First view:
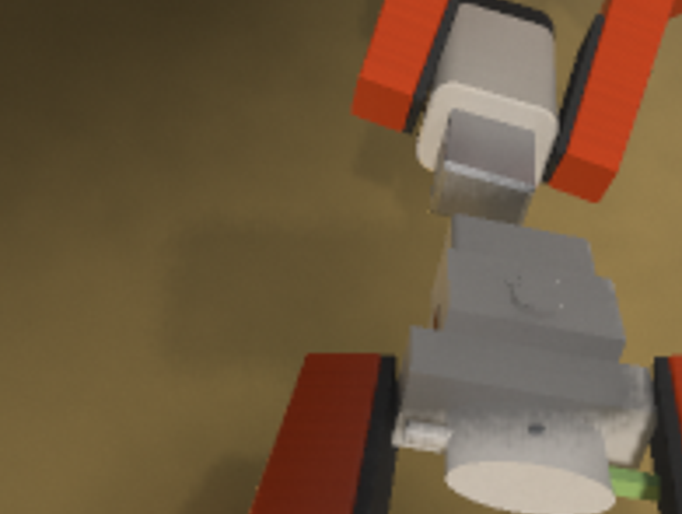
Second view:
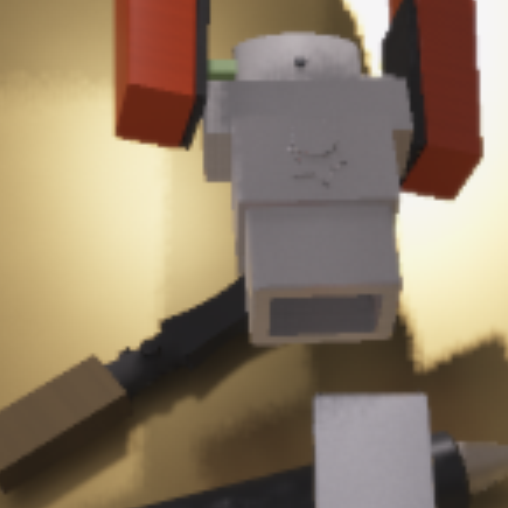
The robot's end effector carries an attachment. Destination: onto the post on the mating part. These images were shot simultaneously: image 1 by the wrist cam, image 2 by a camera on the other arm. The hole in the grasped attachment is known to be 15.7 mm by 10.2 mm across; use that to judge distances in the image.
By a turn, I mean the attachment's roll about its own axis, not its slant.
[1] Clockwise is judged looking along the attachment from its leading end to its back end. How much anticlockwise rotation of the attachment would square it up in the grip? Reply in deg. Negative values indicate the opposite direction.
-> -14

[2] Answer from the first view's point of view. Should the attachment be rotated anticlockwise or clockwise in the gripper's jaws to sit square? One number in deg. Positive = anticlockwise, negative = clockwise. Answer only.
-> 14

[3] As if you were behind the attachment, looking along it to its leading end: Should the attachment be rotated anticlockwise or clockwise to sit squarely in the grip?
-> Anticlockwise

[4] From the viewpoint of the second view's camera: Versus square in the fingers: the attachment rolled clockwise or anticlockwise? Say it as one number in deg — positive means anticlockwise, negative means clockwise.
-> 14
